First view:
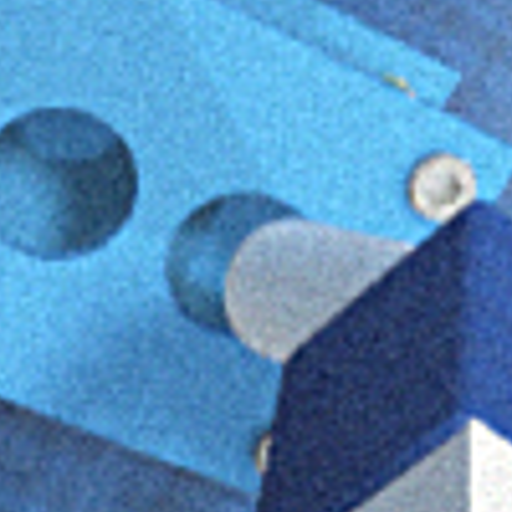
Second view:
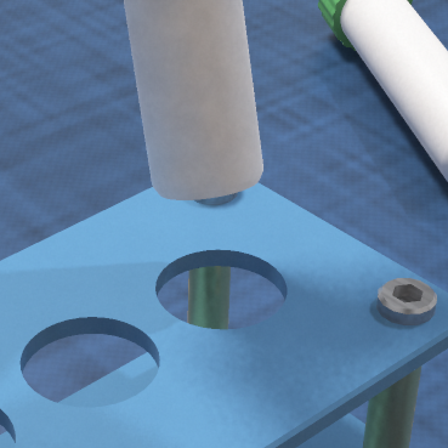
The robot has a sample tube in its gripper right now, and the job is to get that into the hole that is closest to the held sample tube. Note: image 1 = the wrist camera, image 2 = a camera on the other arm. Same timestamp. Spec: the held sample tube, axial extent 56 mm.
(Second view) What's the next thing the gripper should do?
Tilt the sample tube's back end 10 degrees right and 19 degrees towards the camera, pivoting on its tip. Move the sample tube 1.6 mm right and 3.1 mm towards the camera. Then push it straight in.
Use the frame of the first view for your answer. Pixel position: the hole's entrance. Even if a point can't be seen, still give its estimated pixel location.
(243, 266)
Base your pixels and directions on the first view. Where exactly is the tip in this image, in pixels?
(287, 288)
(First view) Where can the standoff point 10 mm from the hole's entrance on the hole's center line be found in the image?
(256, 315)
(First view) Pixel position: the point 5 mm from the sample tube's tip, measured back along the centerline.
(312, 296)
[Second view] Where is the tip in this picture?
(208, 185)
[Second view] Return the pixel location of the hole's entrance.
(221, 288)
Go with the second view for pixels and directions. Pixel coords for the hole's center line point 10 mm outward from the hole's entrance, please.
(224, 207)
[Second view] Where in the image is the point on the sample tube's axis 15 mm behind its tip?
(187, 36)
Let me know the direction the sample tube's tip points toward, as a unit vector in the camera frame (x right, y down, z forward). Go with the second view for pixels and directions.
[0.16, 0.93, 0.32]
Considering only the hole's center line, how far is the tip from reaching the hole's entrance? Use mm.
10.5 mm
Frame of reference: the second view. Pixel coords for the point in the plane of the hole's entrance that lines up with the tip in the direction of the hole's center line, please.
(206, 269)
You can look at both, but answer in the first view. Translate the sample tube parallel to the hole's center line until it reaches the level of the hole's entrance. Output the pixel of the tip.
(271, 238)
